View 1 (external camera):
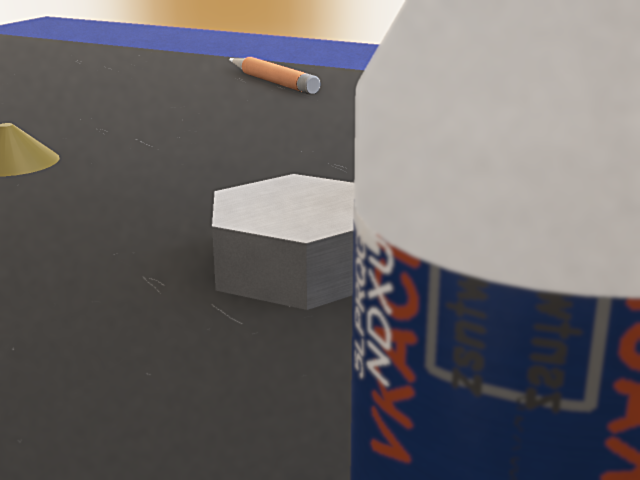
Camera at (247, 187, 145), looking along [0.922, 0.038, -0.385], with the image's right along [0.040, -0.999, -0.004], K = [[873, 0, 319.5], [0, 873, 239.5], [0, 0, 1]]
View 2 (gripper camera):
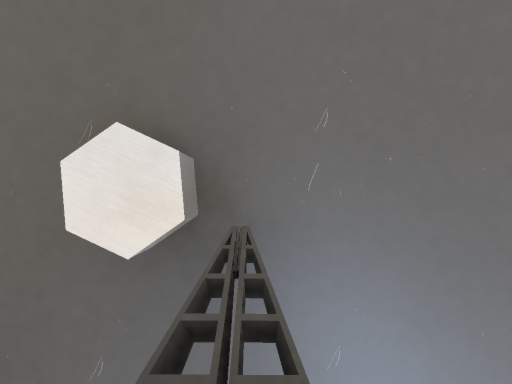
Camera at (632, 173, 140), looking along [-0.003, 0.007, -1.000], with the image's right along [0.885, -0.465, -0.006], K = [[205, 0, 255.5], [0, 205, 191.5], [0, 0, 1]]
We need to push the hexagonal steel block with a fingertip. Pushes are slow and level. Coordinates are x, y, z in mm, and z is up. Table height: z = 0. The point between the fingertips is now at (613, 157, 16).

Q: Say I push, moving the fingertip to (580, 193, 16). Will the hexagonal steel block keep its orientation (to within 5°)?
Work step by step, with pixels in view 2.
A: The push goes from (240, 230) to (166, 202).
In view 2, it goes mostly left.
The center of mass is at (136, 190).
The push's line passes through the center of mass.
Pushing left, through the center of mass, slides it with almost no turn.
Answer: Yes.

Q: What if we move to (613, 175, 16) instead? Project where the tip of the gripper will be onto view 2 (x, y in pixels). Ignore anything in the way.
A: (226, 203)

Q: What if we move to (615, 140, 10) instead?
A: (256, 251)
